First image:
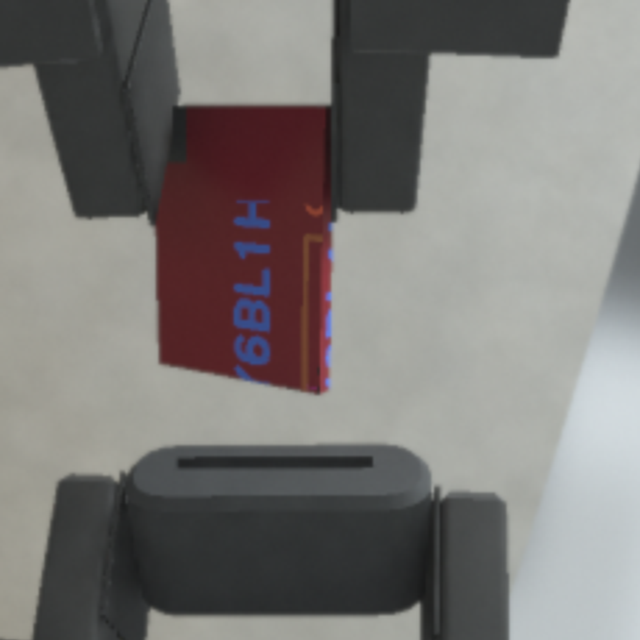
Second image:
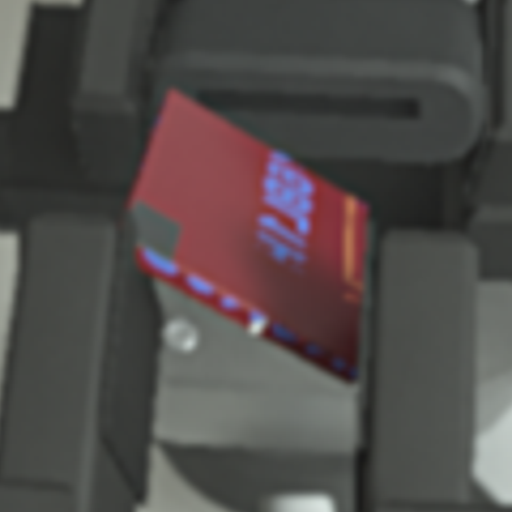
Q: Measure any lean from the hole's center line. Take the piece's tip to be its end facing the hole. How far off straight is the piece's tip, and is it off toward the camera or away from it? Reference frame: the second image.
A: 12.7°, away from the camera
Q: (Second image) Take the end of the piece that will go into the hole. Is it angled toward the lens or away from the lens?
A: Away from the lens
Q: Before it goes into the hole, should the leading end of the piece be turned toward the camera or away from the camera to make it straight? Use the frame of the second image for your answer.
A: toward
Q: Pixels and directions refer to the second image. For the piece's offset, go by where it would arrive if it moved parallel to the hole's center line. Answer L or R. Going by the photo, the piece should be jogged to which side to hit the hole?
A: R
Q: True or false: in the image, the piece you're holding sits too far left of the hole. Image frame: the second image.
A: True
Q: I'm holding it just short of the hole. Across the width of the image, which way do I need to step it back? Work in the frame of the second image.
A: To the right.
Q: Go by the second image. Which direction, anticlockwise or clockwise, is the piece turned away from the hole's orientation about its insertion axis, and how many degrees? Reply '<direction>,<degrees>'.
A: clockwise,31.6
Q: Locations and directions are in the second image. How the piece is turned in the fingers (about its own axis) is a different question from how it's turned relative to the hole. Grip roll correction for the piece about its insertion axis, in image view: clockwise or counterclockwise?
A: counterclockwise
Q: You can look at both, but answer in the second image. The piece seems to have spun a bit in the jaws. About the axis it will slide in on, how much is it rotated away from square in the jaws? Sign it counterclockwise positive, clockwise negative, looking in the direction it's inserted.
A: -31.4°
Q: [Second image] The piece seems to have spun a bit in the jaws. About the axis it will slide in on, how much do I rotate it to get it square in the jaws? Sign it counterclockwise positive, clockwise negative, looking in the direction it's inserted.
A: 31.4°
